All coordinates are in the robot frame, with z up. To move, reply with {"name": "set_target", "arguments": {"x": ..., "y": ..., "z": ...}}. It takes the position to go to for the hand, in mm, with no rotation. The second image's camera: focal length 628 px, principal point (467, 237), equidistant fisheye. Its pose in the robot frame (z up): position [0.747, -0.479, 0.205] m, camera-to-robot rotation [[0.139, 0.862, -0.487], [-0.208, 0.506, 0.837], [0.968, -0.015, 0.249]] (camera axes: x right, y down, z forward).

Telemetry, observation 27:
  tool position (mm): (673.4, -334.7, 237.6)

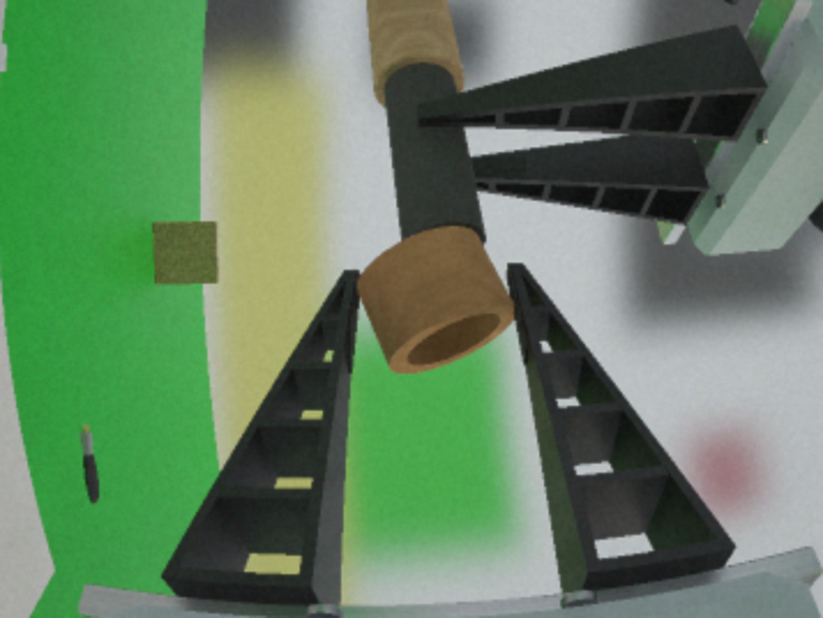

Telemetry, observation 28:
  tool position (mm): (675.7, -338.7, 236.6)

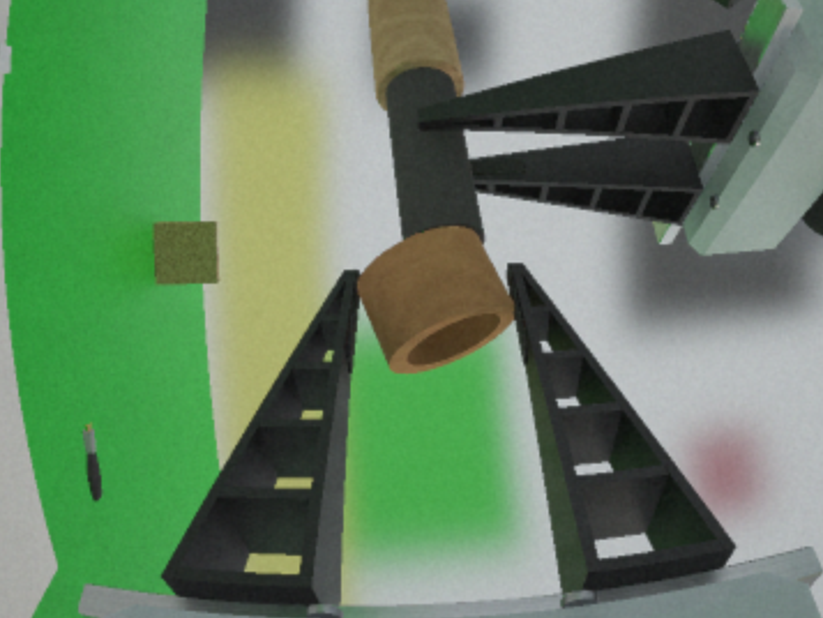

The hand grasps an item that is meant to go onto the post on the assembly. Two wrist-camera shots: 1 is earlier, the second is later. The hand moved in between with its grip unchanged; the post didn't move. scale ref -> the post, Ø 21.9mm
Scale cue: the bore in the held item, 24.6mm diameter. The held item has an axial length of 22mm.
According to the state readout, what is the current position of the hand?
(675.7, -338.7, 236.6)
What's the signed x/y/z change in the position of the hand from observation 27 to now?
(2.3, -4.0, -1.0)
